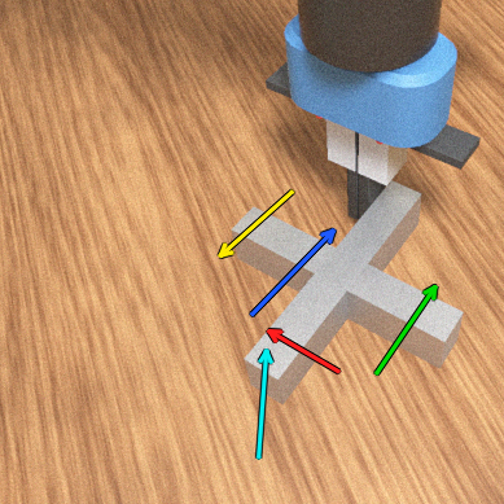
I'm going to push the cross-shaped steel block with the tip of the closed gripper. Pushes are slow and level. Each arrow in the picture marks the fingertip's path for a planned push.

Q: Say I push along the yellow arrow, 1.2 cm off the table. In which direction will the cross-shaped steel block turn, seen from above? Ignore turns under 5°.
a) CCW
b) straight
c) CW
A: a
